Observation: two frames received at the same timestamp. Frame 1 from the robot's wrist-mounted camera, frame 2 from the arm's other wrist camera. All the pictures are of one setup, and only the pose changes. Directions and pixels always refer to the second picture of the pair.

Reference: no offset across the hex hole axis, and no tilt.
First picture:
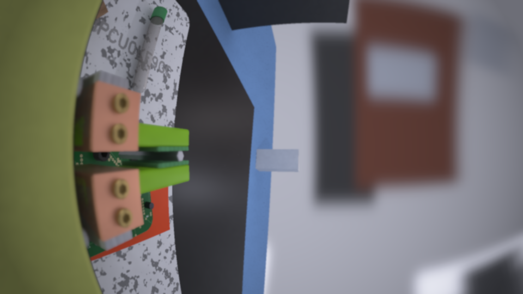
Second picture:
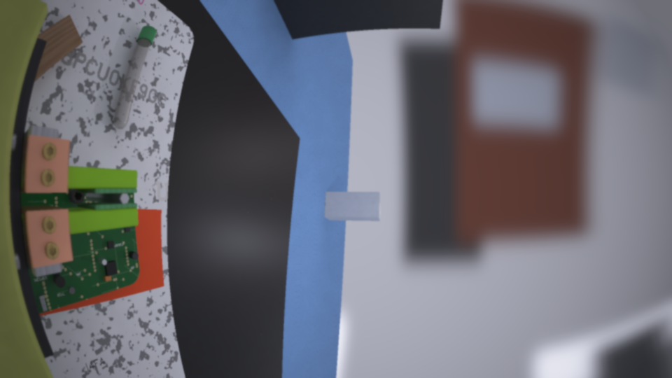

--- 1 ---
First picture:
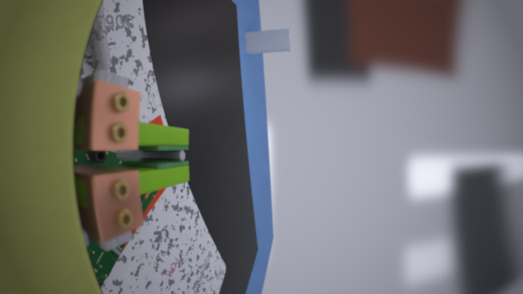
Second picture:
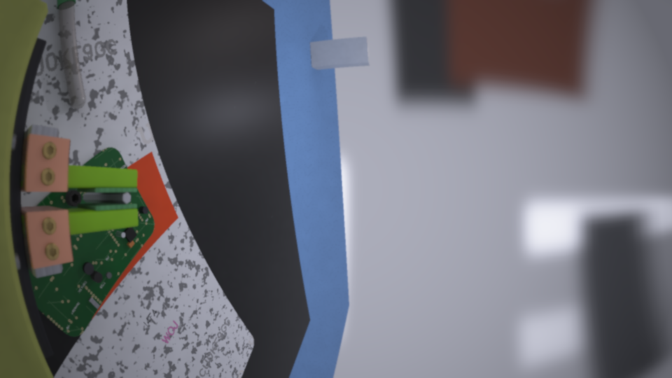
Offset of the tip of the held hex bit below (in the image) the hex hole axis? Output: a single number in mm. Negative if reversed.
-0.8
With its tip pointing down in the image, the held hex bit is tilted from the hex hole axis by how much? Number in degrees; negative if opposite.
1
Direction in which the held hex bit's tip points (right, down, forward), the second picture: [-0.99, 0.02, 0.14]

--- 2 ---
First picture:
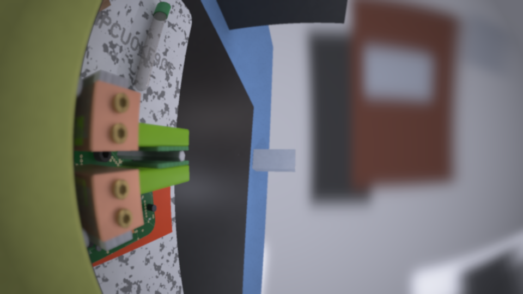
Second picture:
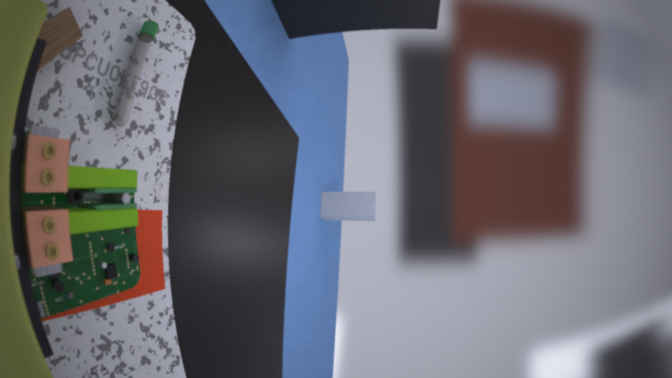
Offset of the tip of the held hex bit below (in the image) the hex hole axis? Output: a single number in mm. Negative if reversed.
-0.1
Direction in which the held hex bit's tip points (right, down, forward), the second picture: [-0.99, 0.00, 0.16]
